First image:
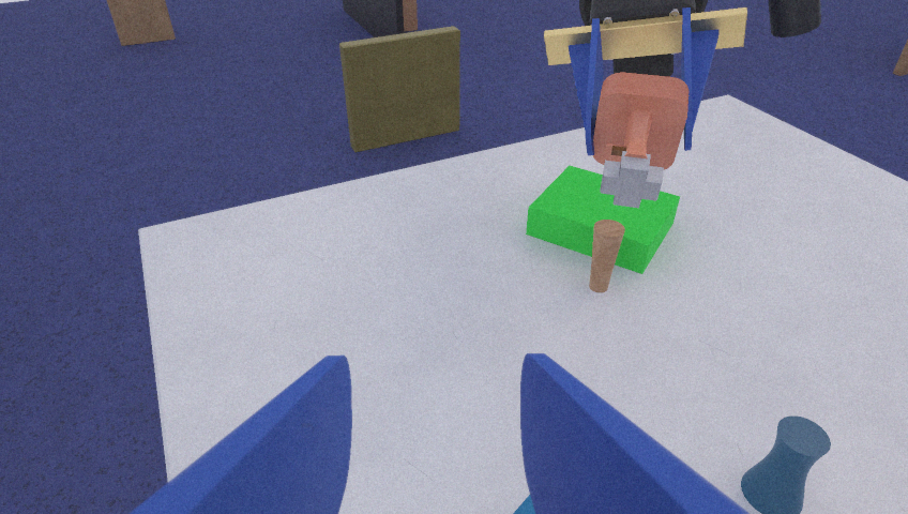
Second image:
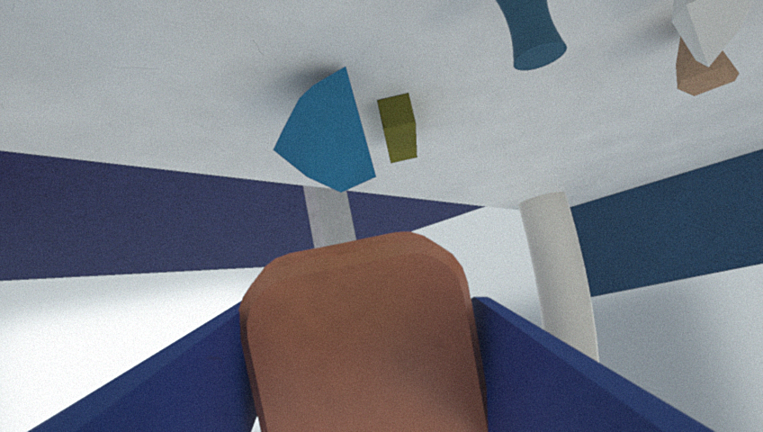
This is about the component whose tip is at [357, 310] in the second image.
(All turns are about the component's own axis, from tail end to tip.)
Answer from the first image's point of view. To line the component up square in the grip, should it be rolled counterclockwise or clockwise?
counterclockwise
